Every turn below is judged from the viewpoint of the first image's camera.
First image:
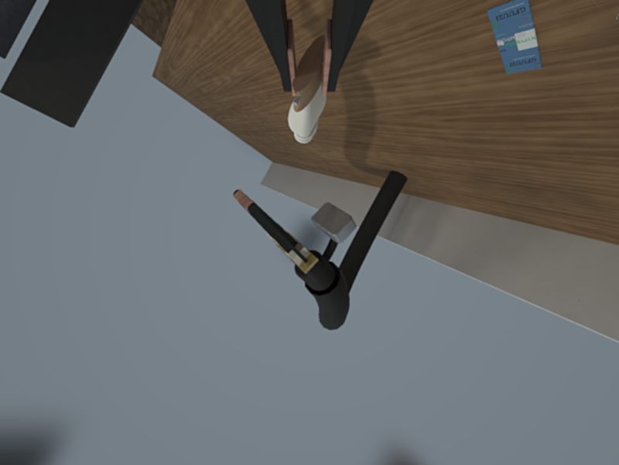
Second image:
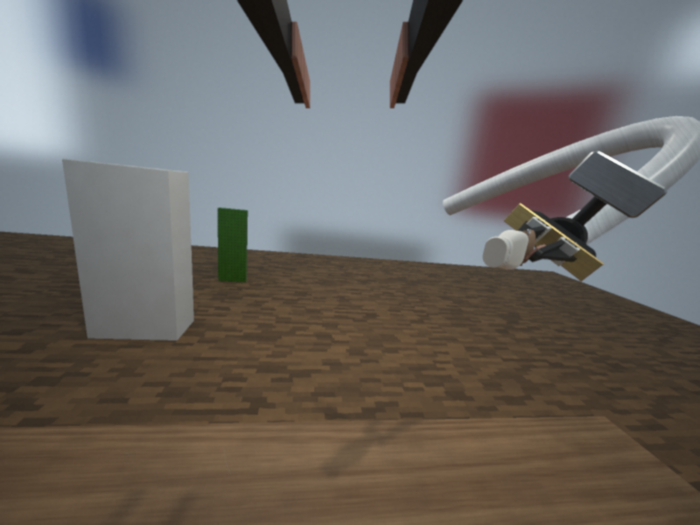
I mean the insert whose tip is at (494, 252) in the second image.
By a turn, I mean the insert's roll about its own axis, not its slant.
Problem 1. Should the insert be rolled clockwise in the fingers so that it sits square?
no
